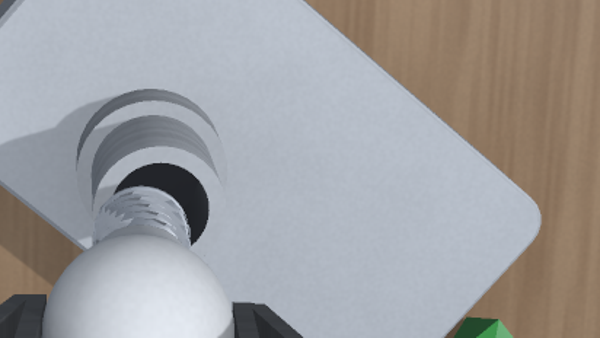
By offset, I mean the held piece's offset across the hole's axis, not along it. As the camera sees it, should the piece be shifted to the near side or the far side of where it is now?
the near side
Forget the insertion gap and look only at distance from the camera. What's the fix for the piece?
Move it toward the camera.
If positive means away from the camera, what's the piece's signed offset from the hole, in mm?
+1 mm
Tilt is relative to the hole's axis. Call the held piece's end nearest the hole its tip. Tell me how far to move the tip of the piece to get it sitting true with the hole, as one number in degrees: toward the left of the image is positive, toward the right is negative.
5°
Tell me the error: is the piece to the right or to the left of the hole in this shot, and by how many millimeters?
To the left, 3 millimeters
